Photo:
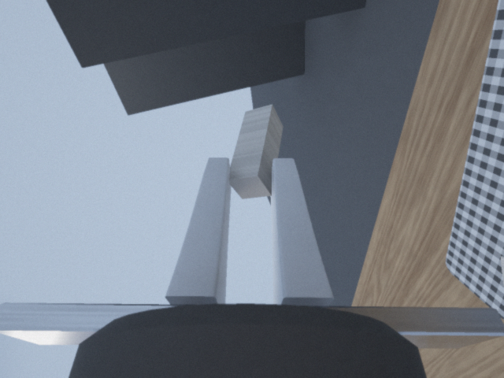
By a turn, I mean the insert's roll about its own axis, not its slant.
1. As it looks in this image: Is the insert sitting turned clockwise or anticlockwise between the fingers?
Anticlockwise

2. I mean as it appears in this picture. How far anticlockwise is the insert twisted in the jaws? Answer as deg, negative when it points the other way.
26
